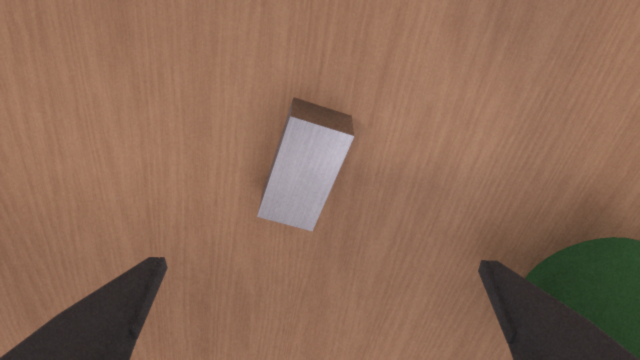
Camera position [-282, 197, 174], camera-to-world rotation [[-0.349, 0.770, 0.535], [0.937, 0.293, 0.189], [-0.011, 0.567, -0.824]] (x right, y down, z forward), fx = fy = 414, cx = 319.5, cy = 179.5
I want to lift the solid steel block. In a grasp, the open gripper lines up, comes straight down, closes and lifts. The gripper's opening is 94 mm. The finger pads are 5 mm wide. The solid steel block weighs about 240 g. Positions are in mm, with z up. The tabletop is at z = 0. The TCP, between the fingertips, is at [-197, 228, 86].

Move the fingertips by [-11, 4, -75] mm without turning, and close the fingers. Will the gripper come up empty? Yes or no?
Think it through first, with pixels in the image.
Open fingertips: [233, 122] and [448, 123]
Their height above the table: 11 mm
Way in: clear.
The fingers overlap it by 9 mm from their tips.
They meet a corner or a slope.
That's too steep for friction to hold.
Answer: Yes
